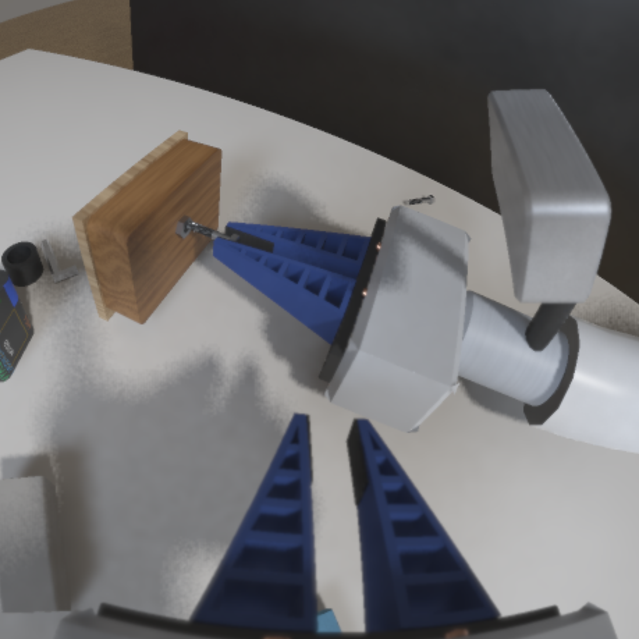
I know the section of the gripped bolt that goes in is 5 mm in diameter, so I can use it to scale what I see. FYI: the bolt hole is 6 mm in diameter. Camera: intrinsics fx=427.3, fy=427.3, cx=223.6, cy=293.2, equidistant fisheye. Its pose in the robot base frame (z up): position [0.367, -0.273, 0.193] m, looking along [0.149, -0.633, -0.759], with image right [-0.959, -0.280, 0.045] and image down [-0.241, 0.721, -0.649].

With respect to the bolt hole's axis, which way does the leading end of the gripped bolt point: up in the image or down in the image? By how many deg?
1° up
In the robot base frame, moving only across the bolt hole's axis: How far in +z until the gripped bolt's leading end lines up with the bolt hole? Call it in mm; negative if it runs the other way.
-0.8
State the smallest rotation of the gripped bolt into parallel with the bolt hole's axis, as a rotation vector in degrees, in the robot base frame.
[0, 0, 2]
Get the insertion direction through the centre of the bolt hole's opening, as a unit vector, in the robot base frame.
[0.98, -0.19, 0.00]
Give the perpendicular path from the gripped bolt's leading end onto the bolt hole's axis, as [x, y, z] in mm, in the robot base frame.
[0.4, 2.2, -0.8]
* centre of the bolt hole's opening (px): [186, 228]
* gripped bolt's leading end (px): [189, 224]
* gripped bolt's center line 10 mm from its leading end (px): [205, 230]
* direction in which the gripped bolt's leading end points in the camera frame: [-0.88, -0.39, 0.28]
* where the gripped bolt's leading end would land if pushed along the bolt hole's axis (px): [188, 224]
